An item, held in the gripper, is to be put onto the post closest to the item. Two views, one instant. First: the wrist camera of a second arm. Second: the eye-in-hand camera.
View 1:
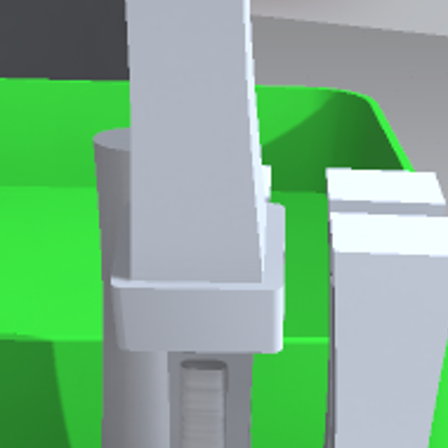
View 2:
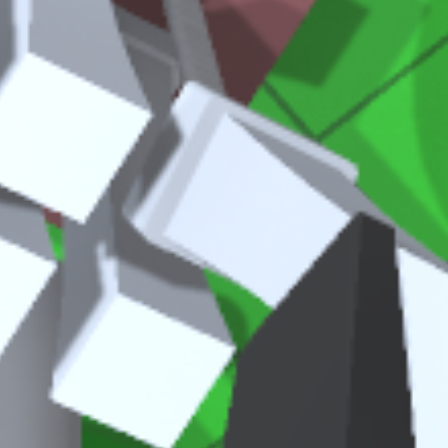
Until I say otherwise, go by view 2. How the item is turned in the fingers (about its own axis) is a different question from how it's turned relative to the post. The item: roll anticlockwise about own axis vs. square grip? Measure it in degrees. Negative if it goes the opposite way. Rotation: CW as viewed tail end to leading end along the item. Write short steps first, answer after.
Across its leading end, its midline runs from (192, 249) to (259, 113)
Square in the fingers, that would run from (191, 249) to (260, 113)
So it's rolled about 1° anticlockwise
Answer: 1

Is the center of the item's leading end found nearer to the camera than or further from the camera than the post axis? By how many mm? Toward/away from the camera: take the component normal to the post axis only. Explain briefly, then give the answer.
View 2: leading end at (226, 180), post at (218, 148)
View 1: leading end at (203, 308), post at (203, 364)
Let g be the gap along the axis, d the offset away from view 2's camera, and s the offset to the right in view 2
s ≈ 0.0 mm
In view 2 it looks 3.1 mm out along the axis: 0.47 g + 0.88 d = 3.1
In view 1 it looks 5.9 mm out along the axis: 0.91 g + 0.32 d - 0.28 s = 5.9
Solving: g = 6.5 mm, d = 0.1 mm
Answer: 0.1 mm further

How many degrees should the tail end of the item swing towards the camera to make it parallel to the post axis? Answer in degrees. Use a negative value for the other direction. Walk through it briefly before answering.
Leading end at (226, 180)
30 mm back along its center line: (335, 265)
If it were straight, that would be at (271, 362)
The difference has a component of 65.2 px nearer to the camera
At about 10.86 px/mm, that's 65.2 / 10.86 = 6.0 mm
Its tail end leans asin(6.0 / 30) = 12° that way, so its leading end points further from the camera
Answer: -12

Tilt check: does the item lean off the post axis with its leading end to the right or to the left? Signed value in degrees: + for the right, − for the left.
-13
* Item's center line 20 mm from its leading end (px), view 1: (196, 143)
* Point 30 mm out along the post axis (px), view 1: (206, 80)
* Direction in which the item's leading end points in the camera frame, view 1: [-0.02, 0.70, 0.71]
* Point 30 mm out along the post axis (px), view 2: (260, 316)
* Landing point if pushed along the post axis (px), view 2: (218, 149)
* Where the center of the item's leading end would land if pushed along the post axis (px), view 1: (203, 364)
